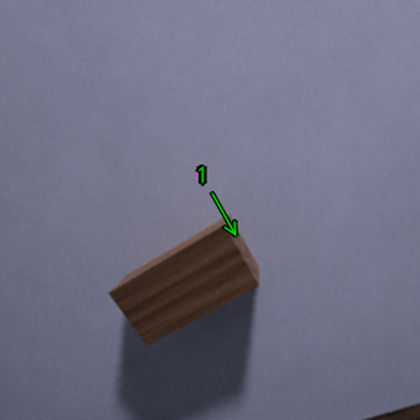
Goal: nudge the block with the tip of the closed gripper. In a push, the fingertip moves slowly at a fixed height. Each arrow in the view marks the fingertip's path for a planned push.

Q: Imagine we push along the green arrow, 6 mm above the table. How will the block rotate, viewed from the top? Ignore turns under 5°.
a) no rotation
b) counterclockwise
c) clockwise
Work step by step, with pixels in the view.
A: The push goes from [212, 193] to [235, 234].
In the view, it goes mostly down.
The center of mass is at [188, 279]. Projected to the push's height, it's at [192, 272].
The push's line passes right of the center of mass.
Pushing down, right of the center of mass, turns it clockwise.
Answer: c
